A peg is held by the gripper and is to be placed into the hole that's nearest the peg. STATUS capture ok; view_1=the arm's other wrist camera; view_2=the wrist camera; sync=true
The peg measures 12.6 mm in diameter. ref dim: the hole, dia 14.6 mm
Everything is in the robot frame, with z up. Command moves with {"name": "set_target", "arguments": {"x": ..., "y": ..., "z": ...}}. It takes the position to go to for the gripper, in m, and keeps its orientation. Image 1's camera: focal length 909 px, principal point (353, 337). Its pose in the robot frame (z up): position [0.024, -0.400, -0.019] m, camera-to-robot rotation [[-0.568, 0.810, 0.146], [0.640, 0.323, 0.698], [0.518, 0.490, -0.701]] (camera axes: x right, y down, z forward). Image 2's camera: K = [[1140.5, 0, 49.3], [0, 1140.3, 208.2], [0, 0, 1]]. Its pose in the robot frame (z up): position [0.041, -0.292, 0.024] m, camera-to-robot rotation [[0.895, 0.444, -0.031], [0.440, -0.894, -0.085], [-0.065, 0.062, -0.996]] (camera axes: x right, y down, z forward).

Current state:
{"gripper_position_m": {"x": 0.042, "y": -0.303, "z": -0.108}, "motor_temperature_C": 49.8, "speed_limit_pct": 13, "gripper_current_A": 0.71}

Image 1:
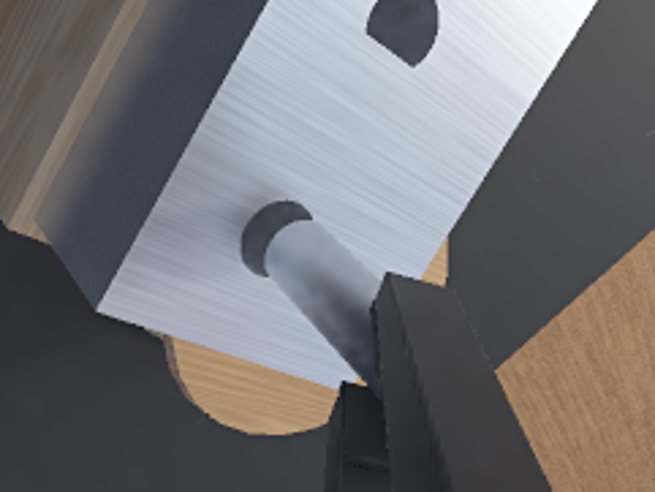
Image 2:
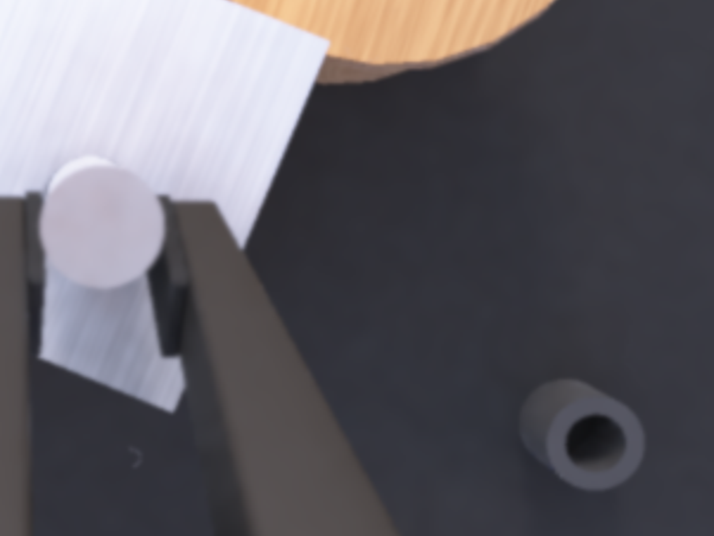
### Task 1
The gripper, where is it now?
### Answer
{"x": 0.042, "y": -0.303, "z": -0.108}
